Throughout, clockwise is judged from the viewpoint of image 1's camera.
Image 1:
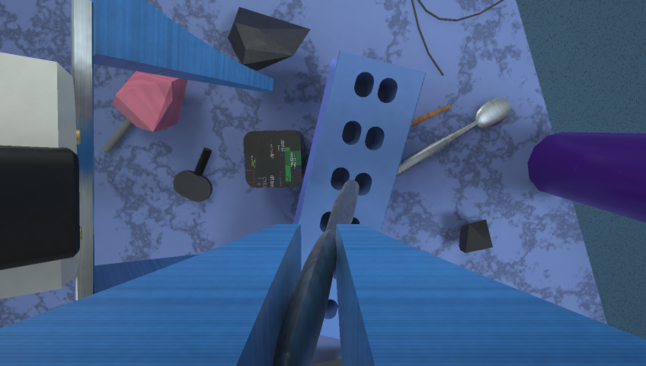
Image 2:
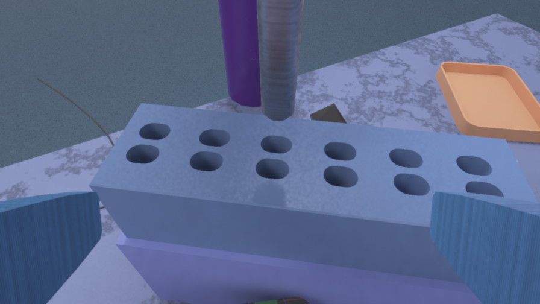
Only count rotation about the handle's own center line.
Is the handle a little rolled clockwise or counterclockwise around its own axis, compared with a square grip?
clockwise

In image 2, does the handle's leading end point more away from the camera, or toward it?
away

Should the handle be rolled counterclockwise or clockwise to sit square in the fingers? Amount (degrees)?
counterclockwise, 13°
